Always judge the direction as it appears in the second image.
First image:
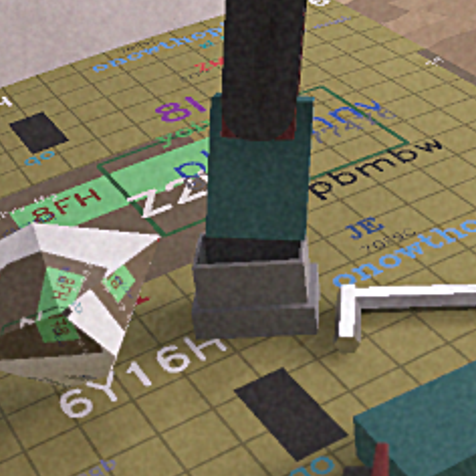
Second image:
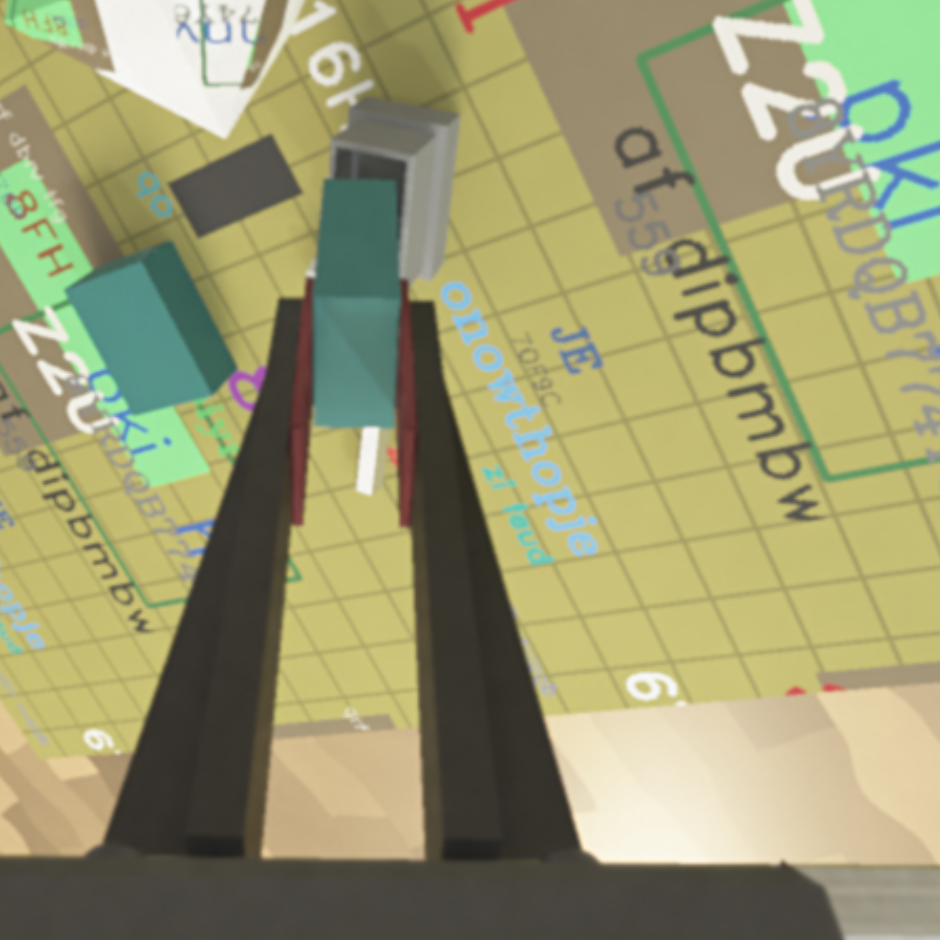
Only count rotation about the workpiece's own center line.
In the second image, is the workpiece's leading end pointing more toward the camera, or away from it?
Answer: Away
